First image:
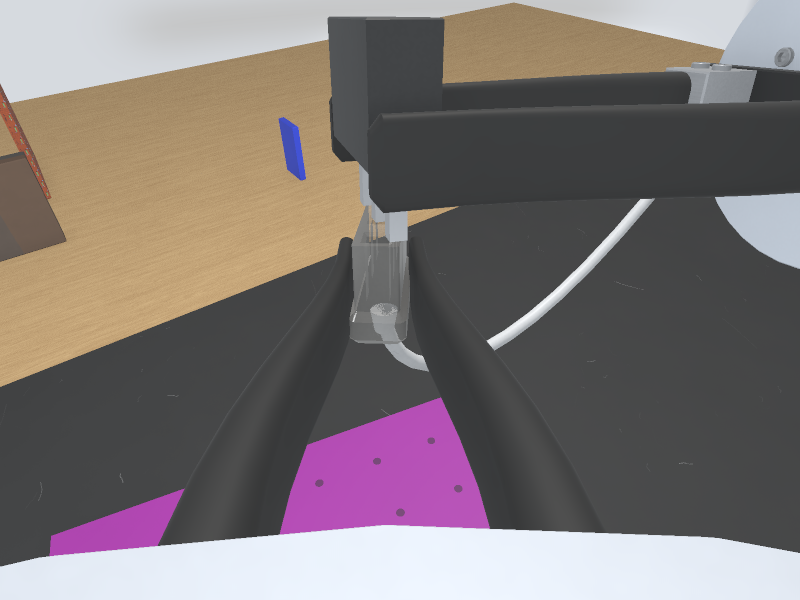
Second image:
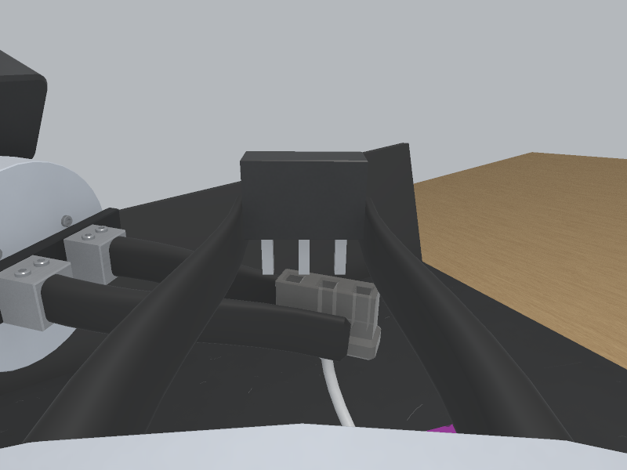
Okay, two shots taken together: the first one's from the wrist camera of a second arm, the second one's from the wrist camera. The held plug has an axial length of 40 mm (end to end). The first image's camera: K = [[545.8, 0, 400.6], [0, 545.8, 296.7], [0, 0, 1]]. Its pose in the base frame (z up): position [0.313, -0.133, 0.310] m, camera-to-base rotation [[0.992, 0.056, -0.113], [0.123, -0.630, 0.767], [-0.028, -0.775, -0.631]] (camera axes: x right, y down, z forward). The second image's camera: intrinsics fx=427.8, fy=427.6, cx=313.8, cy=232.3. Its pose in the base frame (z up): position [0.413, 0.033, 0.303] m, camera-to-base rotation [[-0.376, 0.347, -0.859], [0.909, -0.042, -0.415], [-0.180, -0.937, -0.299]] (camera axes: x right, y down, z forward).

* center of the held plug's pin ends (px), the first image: (381, 219)
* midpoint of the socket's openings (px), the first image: (382, 219)
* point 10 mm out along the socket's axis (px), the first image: (381, 177)
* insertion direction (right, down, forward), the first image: [0.00, 0.89, 0.45]
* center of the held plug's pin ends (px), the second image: (304, 272)
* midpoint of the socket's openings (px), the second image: (327, 283)
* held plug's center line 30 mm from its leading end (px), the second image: (304, 186)
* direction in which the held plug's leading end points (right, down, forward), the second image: [-0.01, 0.93, 0.38]
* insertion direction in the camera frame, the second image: [-0.02, 0.92, 0.38]
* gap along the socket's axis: 3.0 mm
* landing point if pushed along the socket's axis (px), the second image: (304, 279)
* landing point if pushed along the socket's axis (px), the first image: (381, 231)

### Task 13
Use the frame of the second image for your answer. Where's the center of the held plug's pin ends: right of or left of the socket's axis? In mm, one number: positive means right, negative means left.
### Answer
-8.1

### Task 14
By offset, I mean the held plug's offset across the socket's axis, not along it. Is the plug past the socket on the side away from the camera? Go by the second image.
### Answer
Yes

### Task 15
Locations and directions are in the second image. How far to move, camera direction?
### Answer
1.9 mm toward the camera.

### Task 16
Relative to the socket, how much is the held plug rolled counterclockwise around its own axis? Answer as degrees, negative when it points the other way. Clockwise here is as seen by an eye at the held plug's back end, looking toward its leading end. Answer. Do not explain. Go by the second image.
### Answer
19

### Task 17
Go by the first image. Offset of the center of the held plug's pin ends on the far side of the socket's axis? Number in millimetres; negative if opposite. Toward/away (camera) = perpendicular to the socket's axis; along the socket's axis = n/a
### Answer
-8.3

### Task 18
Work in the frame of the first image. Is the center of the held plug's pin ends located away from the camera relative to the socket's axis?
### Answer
no
